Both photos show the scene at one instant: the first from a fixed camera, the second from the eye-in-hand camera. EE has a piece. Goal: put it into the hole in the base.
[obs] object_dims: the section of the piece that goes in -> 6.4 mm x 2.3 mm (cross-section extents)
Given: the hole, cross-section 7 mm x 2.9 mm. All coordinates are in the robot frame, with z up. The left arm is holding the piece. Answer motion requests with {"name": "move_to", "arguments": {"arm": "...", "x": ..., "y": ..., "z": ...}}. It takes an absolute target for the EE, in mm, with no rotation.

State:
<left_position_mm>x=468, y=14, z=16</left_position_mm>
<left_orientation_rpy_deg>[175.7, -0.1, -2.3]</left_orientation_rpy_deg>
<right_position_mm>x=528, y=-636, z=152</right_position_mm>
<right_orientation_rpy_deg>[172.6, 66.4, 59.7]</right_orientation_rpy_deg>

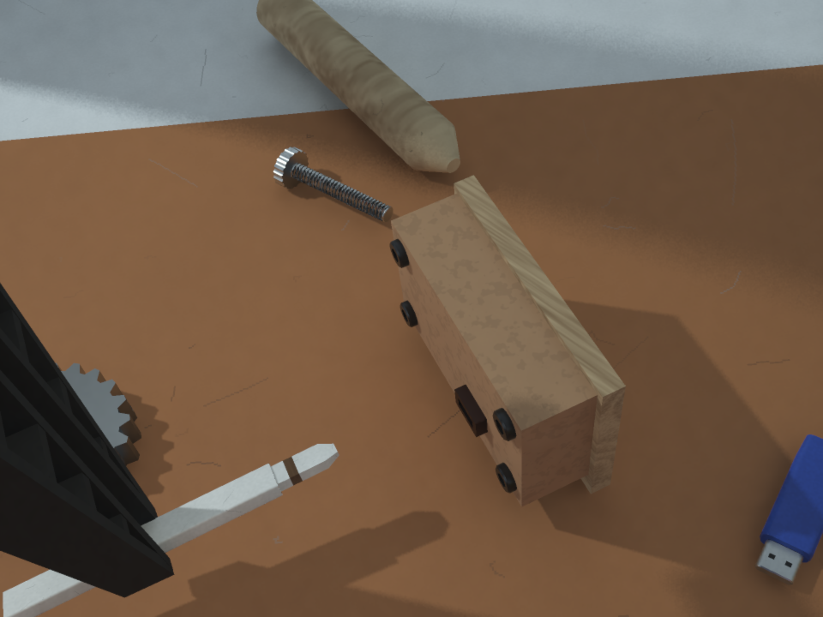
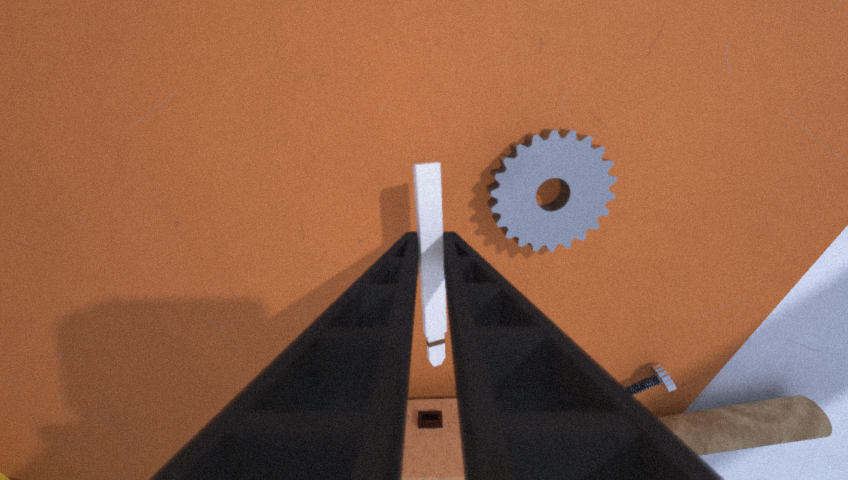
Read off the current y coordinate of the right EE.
-636
